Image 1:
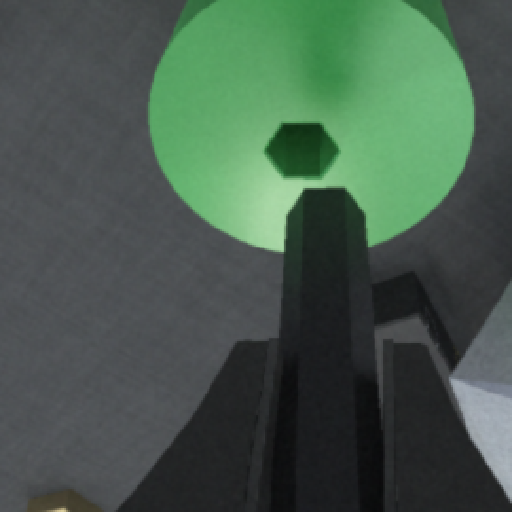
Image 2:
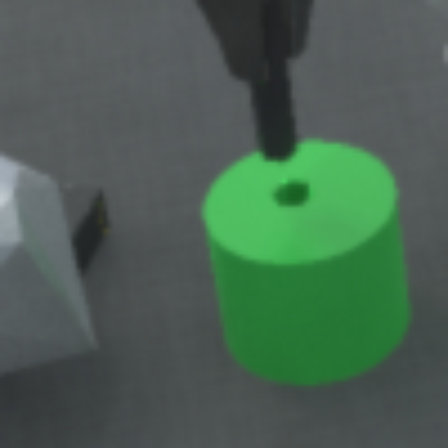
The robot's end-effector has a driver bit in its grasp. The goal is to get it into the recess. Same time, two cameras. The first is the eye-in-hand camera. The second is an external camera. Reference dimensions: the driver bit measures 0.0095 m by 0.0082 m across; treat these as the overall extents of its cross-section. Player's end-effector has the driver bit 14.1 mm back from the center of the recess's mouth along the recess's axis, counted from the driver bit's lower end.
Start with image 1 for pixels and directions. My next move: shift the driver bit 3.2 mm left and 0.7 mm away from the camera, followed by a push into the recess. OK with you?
Not yet. Turn the driver bit 2° clockwise, as seen from its tail end. Then make that move, and push it straight in.
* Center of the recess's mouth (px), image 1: (302, 151)
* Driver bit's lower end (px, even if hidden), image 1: (325, 212)
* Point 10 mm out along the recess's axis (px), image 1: (300, 195)
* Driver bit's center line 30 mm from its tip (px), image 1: (327, 409)
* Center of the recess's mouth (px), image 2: (292, 192)
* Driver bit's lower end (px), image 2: (278, 152)
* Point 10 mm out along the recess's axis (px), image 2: (288, 158)
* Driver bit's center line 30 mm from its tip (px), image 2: (264, 45)
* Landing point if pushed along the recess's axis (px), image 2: (285, 201)
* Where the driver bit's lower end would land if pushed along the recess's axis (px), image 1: (325, 147)
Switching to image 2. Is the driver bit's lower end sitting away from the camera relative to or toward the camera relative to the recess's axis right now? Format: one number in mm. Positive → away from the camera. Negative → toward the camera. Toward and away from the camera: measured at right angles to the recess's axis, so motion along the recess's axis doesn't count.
-2.7
